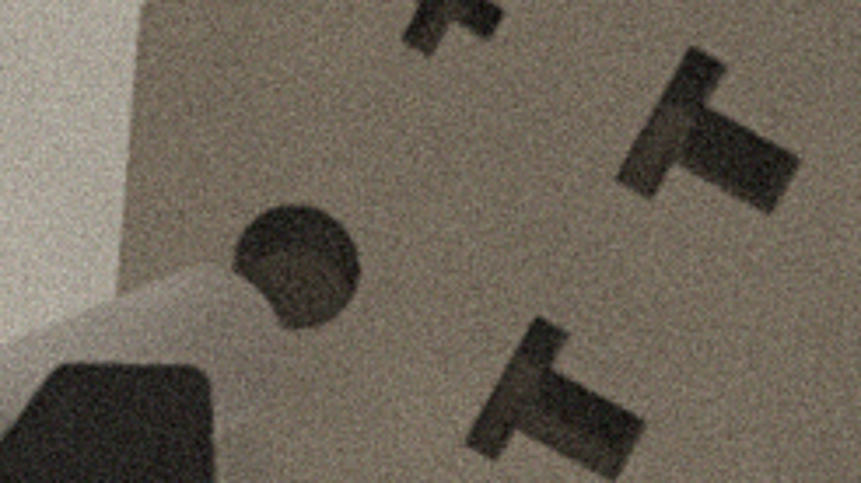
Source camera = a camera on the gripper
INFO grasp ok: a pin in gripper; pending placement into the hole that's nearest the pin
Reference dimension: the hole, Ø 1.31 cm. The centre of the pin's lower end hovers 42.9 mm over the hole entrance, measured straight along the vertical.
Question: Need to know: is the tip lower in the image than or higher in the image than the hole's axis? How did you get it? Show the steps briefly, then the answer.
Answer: Tip at (217, 342), hole at (296, 267)
Gap along the axis ≈ 42.9 mm
Pushed straight in, it lands at (297, 256)
Its miss has a component of 11.5 px up in the image
Scale that way ≈ 9.68 px/mm
Offset = 11.5 / 9.68 = 1.2 mm
Final answer: higher
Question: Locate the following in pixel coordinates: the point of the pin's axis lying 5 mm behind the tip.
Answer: (192, 354)
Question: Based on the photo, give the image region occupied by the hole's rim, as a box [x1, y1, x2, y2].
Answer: [232, 204, 359, 329]
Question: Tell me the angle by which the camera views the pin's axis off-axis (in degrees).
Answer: 26°
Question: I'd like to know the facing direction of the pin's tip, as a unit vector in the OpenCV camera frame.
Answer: [0.25, -0.15, 0.96]
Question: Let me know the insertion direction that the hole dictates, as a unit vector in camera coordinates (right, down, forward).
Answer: [0.05, -0.16, 0.99]
